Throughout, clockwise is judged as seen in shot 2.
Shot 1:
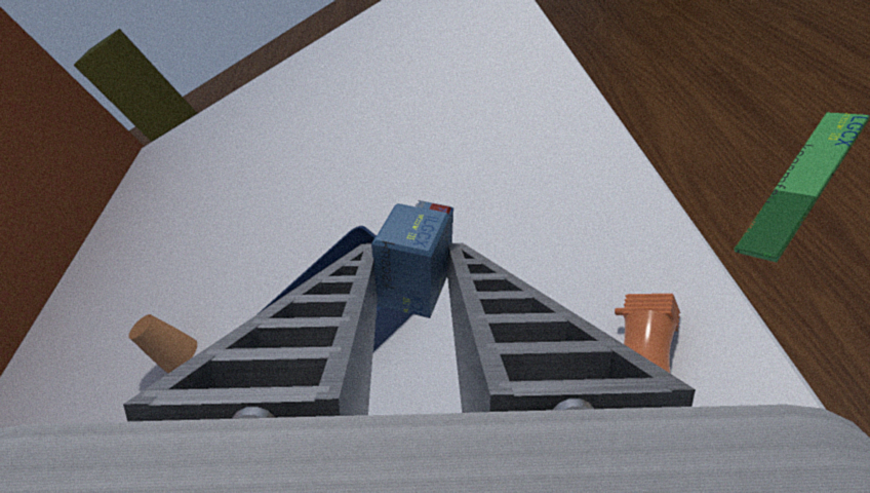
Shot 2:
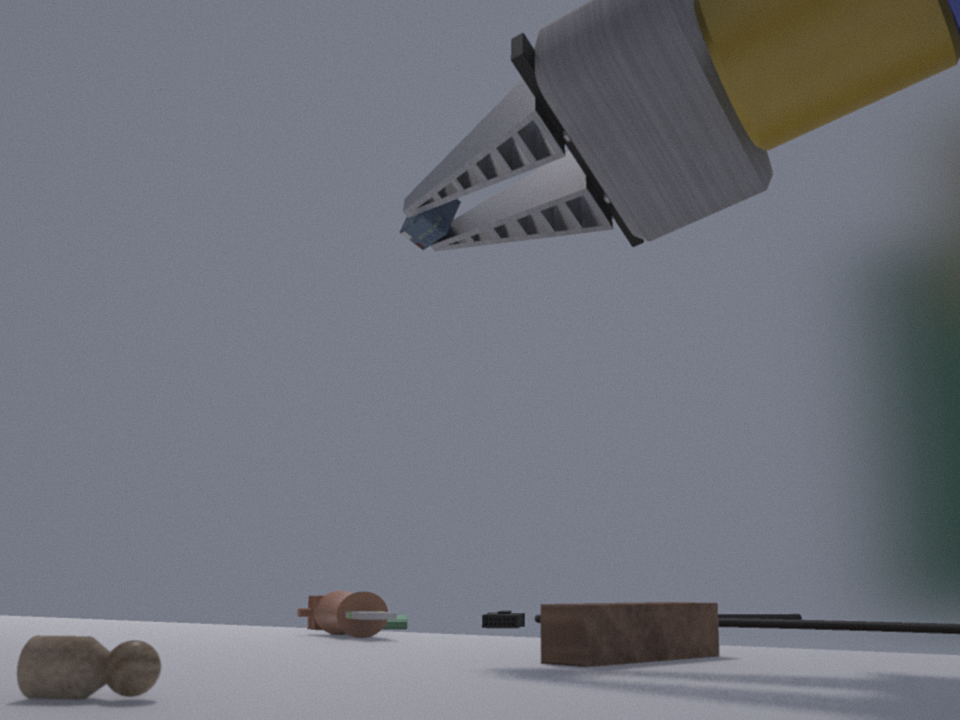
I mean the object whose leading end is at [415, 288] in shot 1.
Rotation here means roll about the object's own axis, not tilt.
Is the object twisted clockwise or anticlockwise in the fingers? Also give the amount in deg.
19° anticlockwise
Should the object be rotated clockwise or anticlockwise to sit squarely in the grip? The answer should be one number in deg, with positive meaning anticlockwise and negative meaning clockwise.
-19
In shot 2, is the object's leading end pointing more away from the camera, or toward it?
toward
